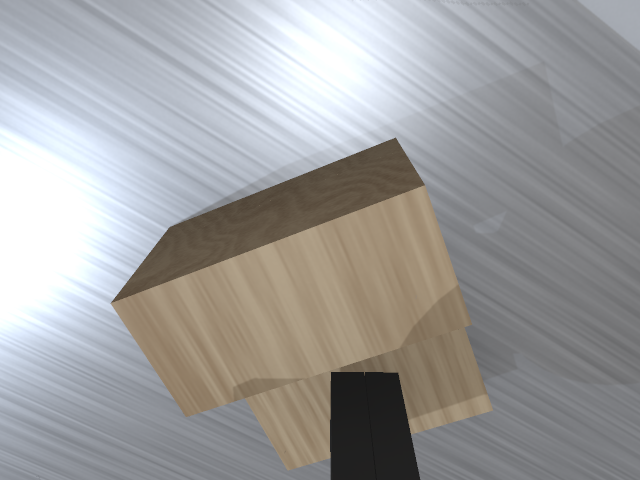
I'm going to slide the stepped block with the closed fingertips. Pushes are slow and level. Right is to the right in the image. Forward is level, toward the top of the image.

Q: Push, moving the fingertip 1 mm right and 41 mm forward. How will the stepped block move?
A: It slides, and turns counterclockwise by about 10° (seen from above).

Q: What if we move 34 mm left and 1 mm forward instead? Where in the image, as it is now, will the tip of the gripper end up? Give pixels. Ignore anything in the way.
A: [230, 399]
